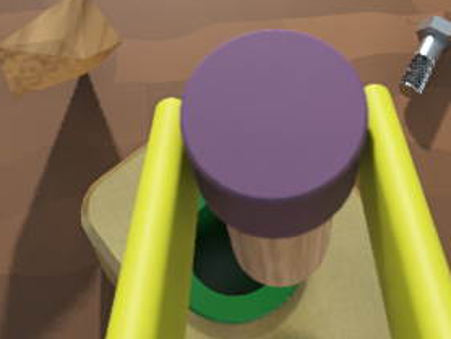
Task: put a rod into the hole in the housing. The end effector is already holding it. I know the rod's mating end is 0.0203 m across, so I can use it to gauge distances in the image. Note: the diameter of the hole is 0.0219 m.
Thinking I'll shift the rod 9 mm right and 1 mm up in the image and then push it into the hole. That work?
No. That move goes the wrong way. Tilt the rod's upper end 6° right, pivoting on its lower end. Move the rod 9 mm left and 1 mm up in the image. Then push it straight in.
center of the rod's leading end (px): (280, 234)
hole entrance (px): (236, 242)
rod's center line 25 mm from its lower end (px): (278, 194)
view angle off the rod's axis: 16°

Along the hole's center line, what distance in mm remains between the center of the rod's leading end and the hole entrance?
Can't tell exactly from nearly end-on: probably 0 to 17 mm. A side view would settle it.
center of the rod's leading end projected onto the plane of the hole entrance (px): (276, 248)
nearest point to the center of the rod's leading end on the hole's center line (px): (238, 228)
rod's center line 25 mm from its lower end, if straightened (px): (294, 195)
